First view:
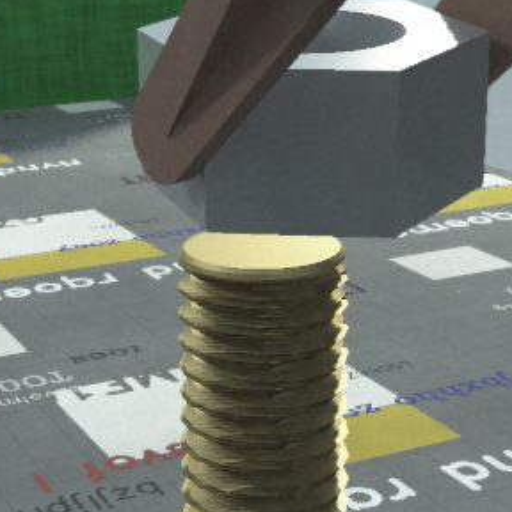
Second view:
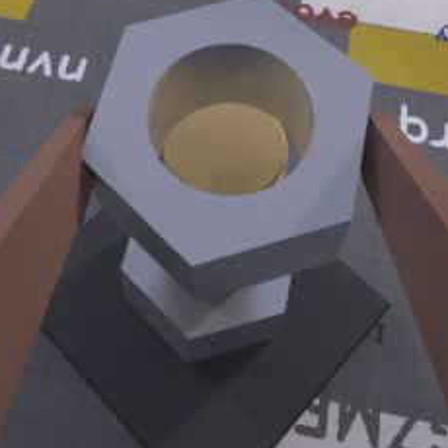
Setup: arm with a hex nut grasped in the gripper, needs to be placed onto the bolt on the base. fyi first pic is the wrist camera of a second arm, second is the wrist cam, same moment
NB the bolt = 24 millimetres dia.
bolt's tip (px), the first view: (261, 245)
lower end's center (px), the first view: (309, 181)
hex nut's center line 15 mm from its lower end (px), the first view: (309, 71)
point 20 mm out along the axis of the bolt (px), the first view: (260, 104)
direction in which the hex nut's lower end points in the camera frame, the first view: [0.03, 0.95, 0.30]
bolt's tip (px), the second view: (226, 143)
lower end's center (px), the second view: (229, 168)
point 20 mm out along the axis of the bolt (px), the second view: (233, 85)
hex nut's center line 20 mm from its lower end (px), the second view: (230, 116)
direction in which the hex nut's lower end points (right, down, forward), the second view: [0.04, 0.54, 0.84]
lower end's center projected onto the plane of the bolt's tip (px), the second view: (225, 197)
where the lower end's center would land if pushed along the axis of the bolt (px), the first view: (310, 263)

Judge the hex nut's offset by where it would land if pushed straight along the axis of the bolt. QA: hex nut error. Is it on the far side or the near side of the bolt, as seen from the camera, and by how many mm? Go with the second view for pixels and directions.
Near side, 11 mm

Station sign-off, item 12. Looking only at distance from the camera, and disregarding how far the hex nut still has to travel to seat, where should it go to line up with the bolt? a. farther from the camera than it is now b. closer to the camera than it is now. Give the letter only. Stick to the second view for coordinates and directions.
a

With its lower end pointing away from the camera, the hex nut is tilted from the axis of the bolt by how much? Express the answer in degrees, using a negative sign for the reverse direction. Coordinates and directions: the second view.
5

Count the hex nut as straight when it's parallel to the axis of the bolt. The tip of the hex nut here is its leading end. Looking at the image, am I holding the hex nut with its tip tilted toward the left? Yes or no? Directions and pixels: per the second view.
No

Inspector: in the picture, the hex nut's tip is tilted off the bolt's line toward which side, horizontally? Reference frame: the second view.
Right

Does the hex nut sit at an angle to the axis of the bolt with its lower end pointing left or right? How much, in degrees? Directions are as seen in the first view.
0°

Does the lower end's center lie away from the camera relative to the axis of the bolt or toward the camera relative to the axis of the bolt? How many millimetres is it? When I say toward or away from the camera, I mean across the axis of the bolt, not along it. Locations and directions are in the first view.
toward, 8 mm

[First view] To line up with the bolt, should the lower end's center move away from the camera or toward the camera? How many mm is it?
away, 8 mm
